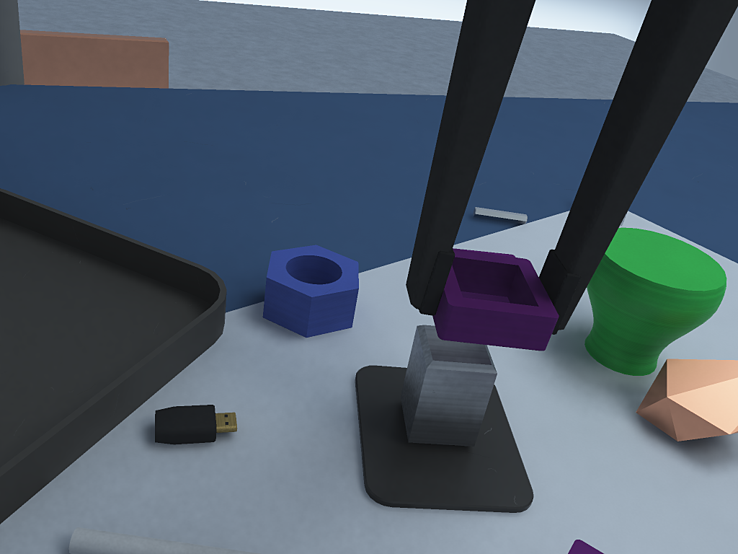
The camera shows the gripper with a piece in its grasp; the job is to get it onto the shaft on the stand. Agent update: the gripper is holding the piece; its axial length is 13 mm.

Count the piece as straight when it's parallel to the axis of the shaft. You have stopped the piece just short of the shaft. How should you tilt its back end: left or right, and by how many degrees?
Left, 2°
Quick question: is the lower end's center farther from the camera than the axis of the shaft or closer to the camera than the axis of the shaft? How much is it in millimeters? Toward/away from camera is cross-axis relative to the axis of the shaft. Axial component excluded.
farther, 2 mm
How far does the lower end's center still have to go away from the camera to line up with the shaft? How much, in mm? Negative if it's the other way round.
-2
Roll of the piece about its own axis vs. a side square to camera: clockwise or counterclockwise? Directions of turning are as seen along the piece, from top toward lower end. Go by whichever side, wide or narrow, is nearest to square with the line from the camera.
counterclockwise
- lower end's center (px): (481, 313)
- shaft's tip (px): (456, 344)
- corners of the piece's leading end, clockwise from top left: (422, 278), (518, 290), (546, 352), (438, 340)
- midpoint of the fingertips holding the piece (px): (483, 310)
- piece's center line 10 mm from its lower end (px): (489, 288)
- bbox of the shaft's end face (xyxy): [424, 324, 491, 364]
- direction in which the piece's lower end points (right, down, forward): [-0.19, 0.84, 0.51]
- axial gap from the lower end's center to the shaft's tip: 13 mm
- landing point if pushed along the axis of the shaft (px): (472, 344)
